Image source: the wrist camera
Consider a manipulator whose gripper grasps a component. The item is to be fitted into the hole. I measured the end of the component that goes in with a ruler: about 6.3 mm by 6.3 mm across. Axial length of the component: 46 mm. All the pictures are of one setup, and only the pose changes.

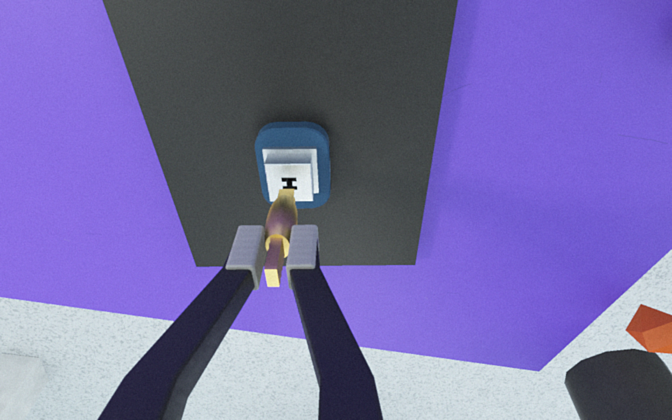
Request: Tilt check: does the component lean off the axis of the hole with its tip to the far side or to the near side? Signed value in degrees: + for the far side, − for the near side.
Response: 0

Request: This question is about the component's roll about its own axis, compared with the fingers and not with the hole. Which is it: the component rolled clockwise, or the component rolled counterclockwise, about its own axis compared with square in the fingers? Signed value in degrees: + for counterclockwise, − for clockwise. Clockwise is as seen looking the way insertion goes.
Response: 0

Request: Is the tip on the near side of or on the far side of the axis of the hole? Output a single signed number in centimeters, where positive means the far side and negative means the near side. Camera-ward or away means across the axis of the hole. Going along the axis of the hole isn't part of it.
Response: 0.00

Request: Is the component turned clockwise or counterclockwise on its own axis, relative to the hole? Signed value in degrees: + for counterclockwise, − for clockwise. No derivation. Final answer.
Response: 0
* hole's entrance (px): (289, 183)
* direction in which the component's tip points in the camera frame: [0.00, -0.61, 0.79]

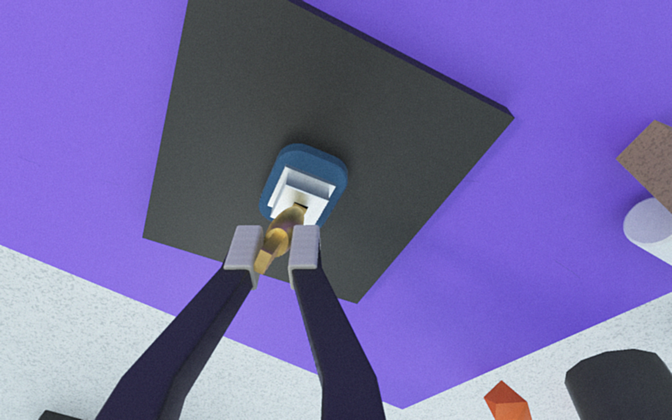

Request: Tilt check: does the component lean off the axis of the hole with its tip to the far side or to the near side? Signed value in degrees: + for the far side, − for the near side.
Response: 18

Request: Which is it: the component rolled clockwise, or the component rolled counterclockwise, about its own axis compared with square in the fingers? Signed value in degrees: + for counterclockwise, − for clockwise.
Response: -27

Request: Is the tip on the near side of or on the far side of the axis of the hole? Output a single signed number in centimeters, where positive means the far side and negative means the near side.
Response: 0.00

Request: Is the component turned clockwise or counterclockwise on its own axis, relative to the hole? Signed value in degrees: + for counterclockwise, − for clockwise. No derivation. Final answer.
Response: 1
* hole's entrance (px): (298, 209)
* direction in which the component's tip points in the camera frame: [0.16, -0.34, 0.93]

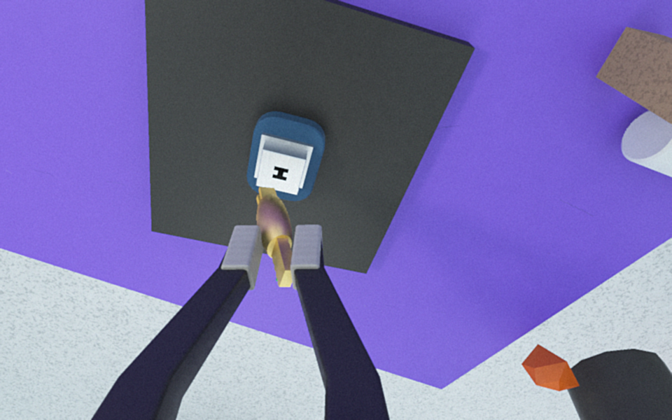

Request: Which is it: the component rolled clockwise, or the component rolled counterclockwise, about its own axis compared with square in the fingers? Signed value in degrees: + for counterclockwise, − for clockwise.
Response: -21

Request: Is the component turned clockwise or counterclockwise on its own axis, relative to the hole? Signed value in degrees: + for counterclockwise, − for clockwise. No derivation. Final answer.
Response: -3
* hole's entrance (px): (280, 173)
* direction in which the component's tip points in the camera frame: [-0.29, -0.64, 0.71]

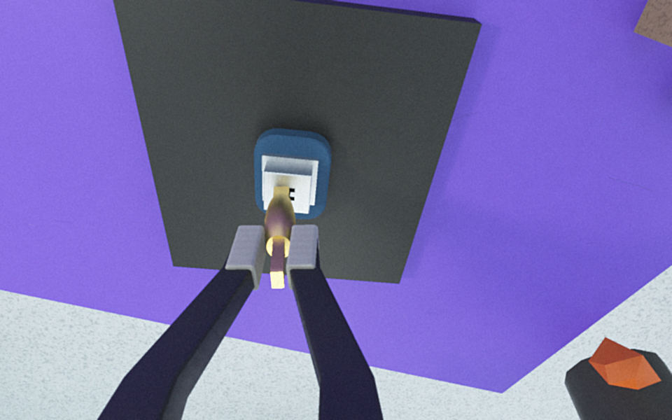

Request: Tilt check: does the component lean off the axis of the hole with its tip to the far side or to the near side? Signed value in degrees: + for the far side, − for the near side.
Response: -2

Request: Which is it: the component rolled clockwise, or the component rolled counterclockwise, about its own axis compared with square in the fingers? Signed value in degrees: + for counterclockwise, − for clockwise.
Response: -4

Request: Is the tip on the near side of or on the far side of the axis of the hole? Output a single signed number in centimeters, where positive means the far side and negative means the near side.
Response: -0.09

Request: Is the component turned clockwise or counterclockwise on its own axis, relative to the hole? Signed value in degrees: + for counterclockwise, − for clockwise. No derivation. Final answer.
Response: 4
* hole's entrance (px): (287, 194)
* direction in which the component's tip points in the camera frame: [-0.08, -0.66, 0.75]
